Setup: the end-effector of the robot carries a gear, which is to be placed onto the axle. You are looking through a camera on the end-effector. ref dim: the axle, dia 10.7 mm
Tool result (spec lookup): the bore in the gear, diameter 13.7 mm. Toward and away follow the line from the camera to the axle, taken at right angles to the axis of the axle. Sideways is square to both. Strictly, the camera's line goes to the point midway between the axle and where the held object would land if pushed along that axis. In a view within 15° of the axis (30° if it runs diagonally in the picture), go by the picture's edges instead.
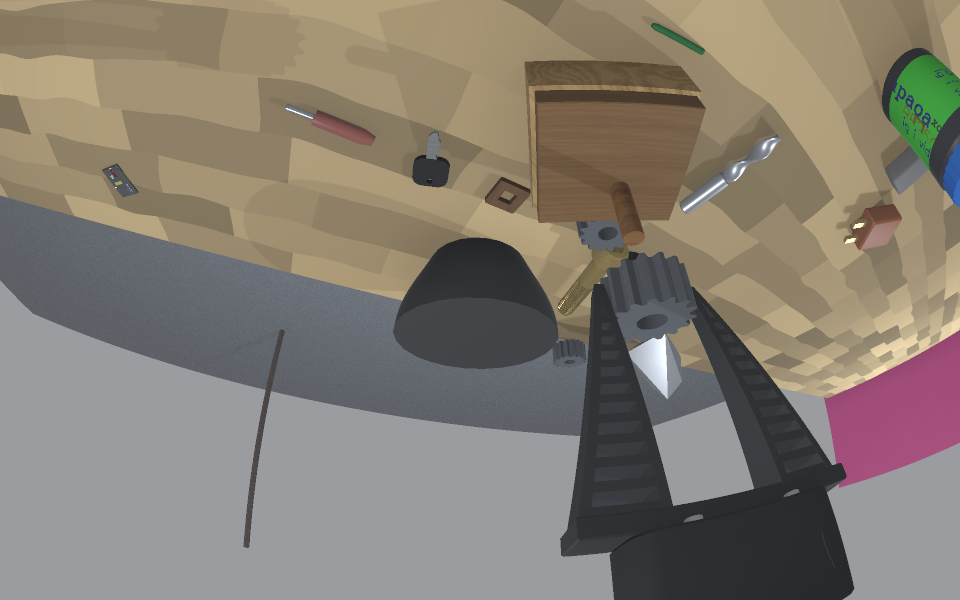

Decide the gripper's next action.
It's lined up and straight, so guide it straight on.
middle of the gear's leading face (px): (642, 279)
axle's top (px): (634, 238)
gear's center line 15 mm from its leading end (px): (649, 309)
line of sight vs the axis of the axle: 53°
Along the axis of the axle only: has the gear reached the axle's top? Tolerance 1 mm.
no
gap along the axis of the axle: 21.8 mm
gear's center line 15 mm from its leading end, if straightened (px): (649, 309)
